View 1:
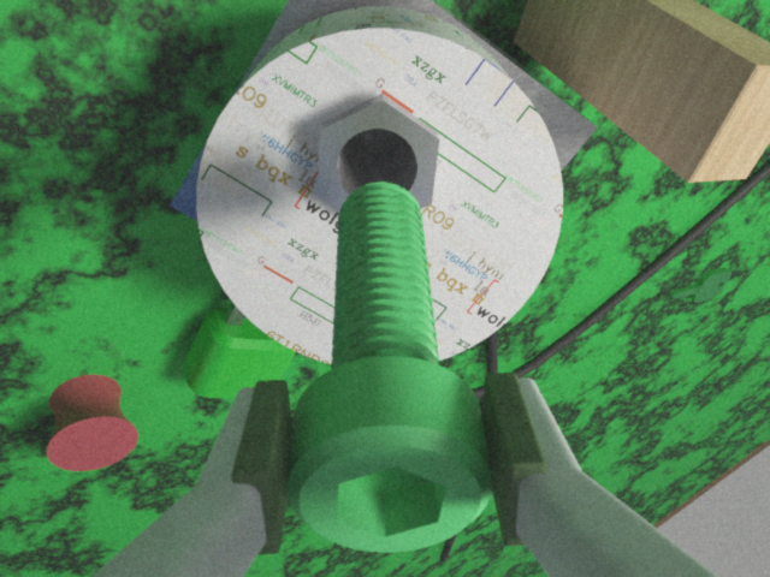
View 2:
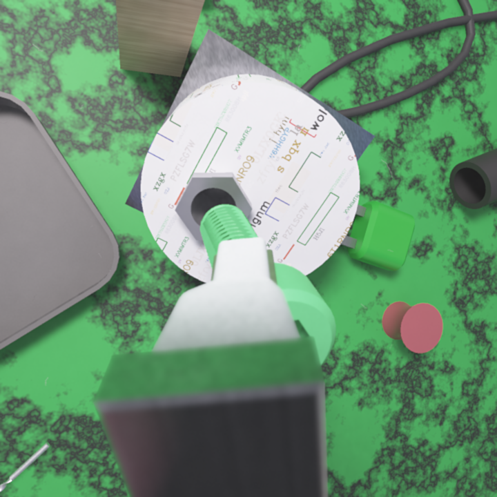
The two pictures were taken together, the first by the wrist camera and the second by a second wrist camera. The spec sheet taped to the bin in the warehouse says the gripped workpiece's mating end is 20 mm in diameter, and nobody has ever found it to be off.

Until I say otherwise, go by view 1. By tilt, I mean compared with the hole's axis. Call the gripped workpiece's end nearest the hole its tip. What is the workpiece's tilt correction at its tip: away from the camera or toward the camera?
The tip needs 10° away from the camera.
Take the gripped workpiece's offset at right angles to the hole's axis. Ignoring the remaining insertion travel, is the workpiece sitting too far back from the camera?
Yes.
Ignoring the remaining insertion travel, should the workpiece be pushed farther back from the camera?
No.
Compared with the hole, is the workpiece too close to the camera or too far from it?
Too far
